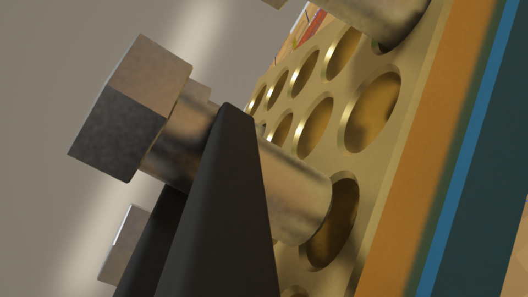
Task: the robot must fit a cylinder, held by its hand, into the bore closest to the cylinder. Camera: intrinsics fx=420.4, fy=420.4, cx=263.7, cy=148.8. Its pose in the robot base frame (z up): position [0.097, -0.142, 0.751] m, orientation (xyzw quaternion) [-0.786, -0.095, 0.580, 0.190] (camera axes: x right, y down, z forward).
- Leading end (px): (311, 212)
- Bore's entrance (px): (326, 219)
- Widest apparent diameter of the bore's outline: 96 px
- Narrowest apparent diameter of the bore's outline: 43 px
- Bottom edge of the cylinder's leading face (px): (296, 241)
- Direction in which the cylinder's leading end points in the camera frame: [0.82, 0.48, 0.32]
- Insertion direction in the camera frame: [0.88, 0.41, 0.25]
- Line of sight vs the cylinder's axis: 62°
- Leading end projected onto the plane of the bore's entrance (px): (322, 217)
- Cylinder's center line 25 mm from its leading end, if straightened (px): (235, 179)
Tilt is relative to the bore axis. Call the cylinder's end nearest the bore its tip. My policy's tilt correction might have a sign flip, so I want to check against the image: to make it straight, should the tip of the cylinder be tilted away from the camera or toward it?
The tip should be tilted toward the camera.
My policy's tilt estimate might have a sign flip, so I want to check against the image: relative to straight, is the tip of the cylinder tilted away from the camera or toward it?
The tip is tilted away from the camera.
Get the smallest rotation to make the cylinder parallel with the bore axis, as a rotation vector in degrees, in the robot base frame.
[4, -5, 0]
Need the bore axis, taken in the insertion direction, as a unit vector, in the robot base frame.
[0.00, 0.00, -1.00]
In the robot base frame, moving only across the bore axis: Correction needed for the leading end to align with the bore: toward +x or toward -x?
+x
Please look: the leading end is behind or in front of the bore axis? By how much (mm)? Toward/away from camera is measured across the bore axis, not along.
2.9 mm behind
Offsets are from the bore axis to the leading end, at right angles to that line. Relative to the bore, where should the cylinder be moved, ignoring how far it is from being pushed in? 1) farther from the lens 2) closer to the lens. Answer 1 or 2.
2
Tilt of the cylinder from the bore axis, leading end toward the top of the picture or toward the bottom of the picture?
Down
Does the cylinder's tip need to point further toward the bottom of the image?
No
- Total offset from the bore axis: 2.9 mm
